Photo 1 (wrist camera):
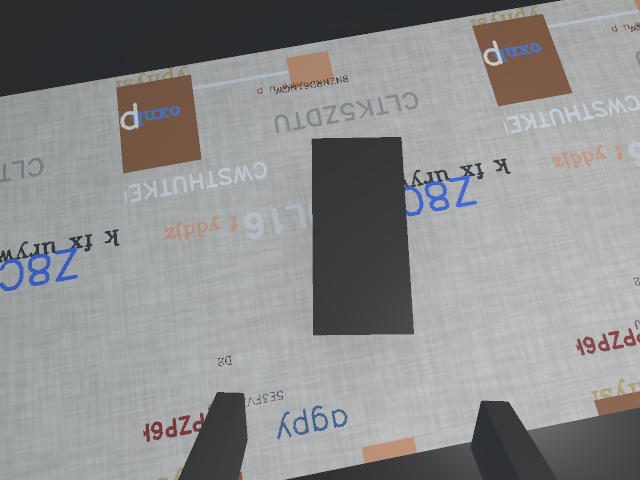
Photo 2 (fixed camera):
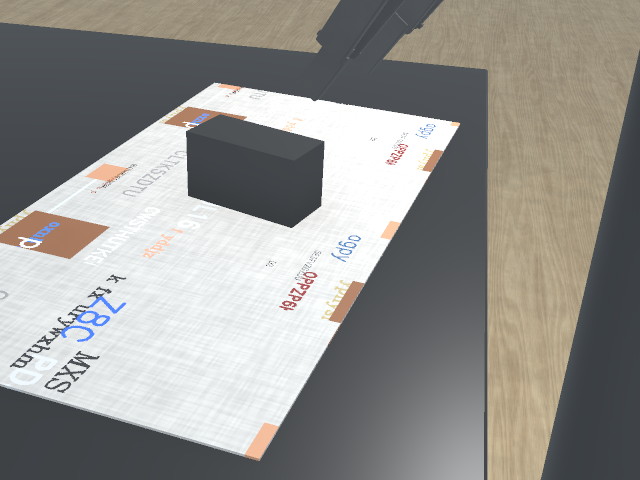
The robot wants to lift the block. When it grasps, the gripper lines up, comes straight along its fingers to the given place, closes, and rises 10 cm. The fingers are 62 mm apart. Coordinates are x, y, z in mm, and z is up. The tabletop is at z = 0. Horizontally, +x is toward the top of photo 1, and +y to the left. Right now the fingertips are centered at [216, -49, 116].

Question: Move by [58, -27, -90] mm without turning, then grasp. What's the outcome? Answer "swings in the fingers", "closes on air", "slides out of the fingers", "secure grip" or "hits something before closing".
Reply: hits something before closing

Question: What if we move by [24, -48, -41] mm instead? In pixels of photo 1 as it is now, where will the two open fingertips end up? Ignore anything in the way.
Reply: [393, 327] and [554, 331]

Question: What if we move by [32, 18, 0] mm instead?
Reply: [188, 300] and [401, 306]

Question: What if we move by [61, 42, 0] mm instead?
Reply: [117, 205] and [317, 209]

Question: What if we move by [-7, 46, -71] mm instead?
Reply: [174, 398] and [311, 402]
